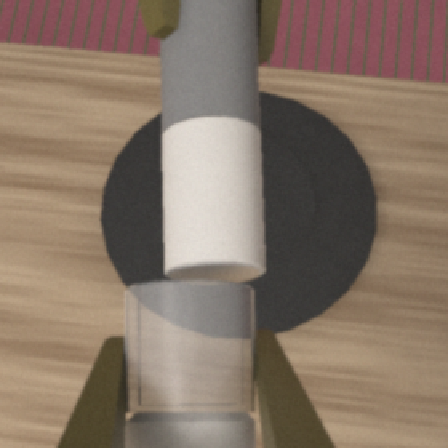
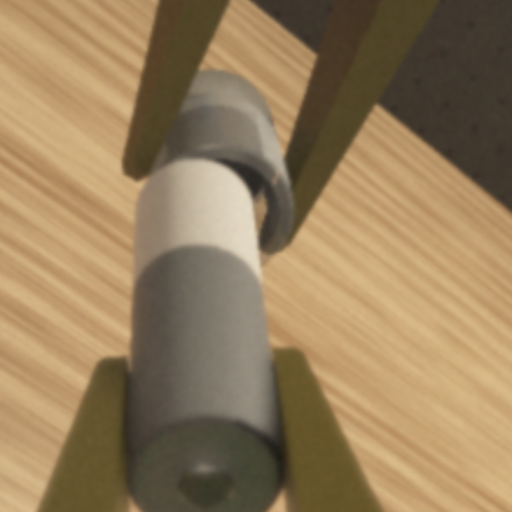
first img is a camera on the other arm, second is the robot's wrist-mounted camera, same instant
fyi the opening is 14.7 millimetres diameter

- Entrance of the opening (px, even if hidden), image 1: (189, 289)
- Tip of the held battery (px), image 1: (215, 274)
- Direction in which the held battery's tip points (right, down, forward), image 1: [0.03, 0.99, -0.10]
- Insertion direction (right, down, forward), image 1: [0.01, 1.00, -0.04]
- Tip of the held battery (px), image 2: (193, 212)
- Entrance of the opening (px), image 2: (220, 216)
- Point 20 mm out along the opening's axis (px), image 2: (230, 292)
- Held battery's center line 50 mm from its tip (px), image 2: (205, 480)
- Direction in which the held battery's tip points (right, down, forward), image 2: [-0.04, -0.64, 0.77]
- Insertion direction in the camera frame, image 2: [-0.06, -0.59, 0.80]
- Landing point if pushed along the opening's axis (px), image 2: (193, 205)
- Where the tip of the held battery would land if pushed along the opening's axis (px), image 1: (215, 290)
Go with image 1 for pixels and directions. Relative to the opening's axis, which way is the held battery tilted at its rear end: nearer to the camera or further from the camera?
Further
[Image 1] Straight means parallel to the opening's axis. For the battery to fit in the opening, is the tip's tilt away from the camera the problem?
No
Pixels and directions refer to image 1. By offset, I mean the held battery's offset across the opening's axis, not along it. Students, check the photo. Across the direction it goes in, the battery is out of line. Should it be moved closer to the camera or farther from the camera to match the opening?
Closer
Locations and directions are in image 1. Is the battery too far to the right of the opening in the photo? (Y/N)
Y
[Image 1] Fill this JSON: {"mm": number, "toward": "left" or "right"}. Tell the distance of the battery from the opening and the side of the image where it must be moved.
{"mm": 3.6, "toward": "left"}
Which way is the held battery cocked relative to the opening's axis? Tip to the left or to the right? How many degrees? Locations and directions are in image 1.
Right, 1.2 degrees
